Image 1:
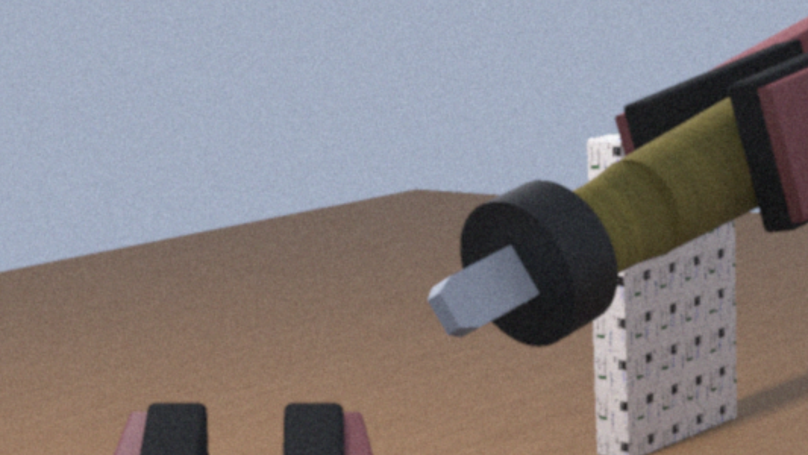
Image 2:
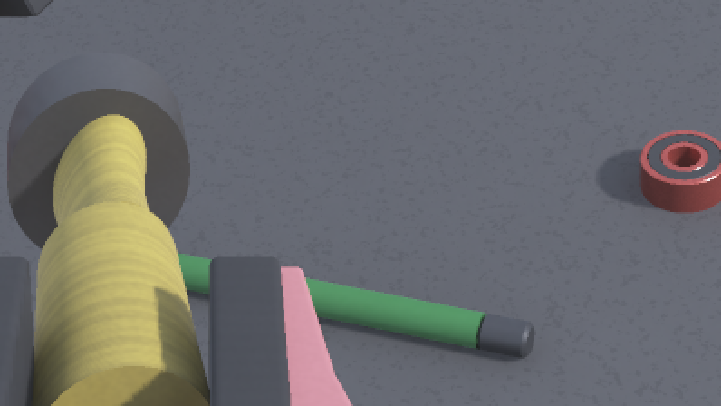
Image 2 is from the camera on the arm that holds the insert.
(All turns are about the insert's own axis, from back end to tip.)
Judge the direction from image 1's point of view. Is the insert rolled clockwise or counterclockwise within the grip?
Counterclockwise
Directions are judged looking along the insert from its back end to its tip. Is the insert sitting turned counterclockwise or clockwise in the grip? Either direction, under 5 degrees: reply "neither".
Clockwise
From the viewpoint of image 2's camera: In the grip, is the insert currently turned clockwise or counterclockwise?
Clockwise
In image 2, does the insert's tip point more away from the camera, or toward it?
Away
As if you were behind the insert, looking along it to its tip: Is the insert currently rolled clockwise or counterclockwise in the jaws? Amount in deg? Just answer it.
19 degrees clockwise
